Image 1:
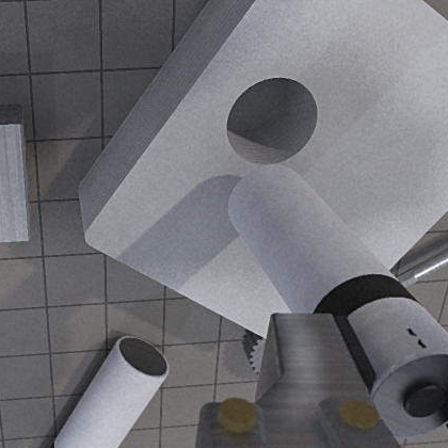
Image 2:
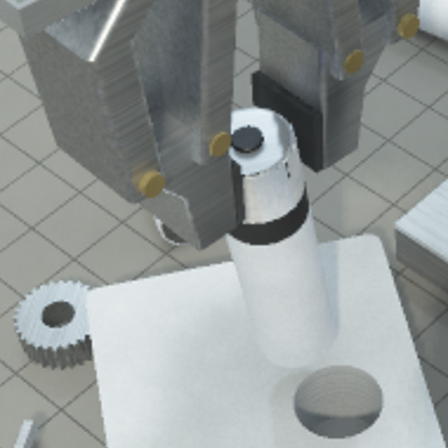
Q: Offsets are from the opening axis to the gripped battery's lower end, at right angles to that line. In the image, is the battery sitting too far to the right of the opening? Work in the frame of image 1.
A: No
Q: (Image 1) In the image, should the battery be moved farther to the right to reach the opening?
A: Yes
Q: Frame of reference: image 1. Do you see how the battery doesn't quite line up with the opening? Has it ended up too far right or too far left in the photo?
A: It's ended up too far left.
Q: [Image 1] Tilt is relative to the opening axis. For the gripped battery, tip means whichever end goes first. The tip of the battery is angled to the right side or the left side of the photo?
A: It is angled to the left side.
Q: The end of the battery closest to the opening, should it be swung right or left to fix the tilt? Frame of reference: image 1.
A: It should be swung right.
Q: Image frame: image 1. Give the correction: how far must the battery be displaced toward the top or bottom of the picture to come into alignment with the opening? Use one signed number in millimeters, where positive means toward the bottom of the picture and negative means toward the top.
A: -15 mm
